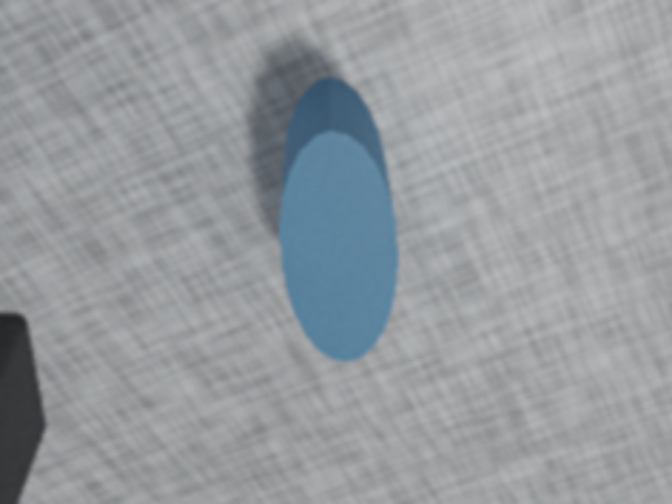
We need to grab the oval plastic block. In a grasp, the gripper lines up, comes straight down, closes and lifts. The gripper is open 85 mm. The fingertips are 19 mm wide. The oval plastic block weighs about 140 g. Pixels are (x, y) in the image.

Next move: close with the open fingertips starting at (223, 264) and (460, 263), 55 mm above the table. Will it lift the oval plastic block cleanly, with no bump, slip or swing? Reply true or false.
false
